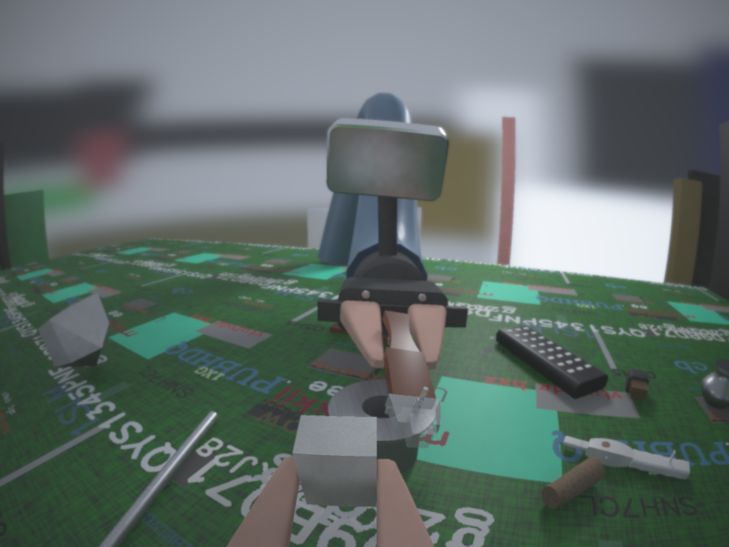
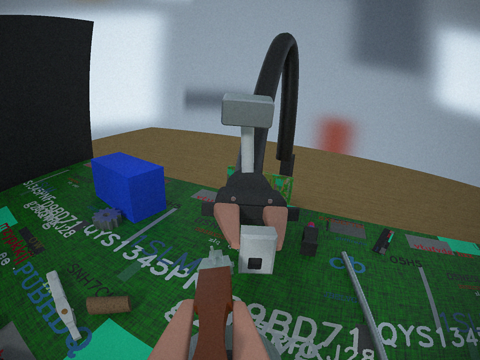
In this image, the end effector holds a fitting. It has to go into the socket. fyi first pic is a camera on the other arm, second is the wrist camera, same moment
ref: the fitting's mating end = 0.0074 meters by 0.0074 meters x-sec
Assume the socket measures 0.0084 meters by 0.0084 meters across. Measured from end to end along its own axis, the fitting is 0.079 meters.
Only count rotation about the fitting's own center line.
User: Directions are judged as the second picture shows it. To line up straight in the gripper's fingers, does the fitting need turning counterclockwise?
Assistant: no
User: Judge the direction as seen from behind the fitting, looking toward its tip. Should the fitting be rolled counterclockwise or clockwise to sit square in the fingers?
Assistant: clockwise
